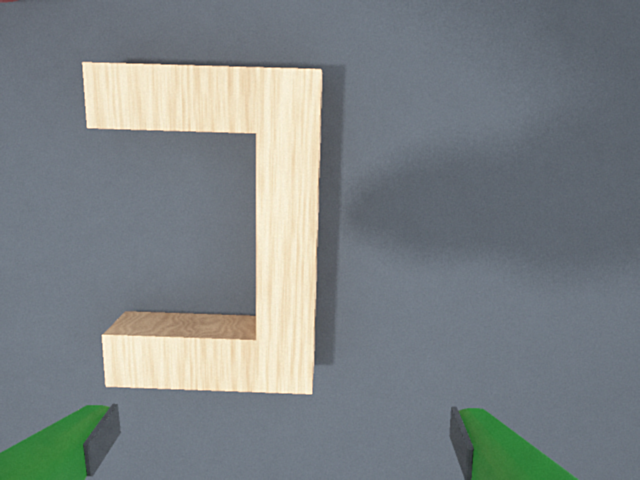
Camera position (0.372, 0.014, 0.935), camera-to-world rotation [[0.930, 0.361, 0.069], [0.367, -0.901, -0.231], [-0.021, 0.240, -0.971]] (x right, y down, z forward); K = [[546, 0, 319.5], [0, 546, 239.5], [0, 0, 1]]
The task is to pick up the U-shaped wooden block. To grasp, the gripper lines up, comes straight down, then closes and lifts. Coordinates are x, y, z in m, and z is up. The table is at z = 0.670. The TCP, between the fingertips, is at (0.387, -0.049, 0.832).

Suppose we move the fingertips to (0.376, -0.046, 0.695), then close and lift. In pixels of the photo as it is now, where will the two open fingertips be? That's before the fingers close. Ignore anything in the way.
(212, 237) and (367, 237)

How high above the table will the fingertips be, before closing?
0.025 m

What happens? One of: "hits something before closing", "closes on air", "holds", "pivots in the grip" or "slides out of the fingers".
holds

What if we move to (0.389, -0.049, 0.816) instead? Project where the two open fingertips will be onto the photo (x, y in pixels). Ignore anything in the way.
(153, 385) and (445, 388)

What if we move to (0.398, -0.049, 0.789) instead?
(211, 349) and (453, 351)
